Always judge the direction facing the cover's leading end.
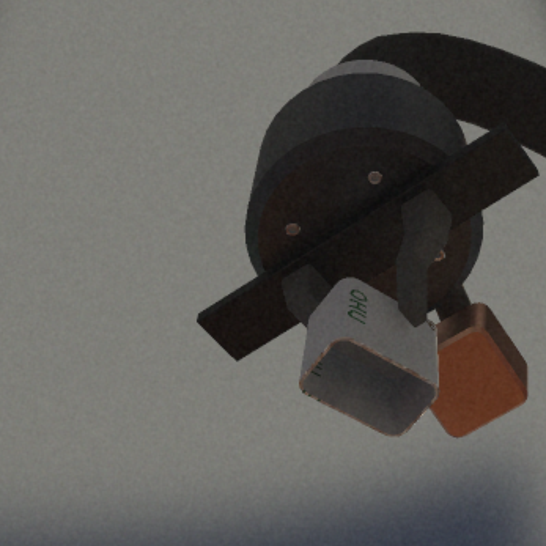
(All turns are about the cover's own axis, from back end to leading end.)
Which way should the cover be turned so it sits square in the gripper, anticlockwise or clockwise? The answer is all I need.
clockwise
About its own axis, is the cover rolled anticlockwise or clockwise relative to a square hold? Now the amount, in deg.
20 deg anticlockwise
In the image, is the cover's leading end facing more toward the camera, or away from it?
toward
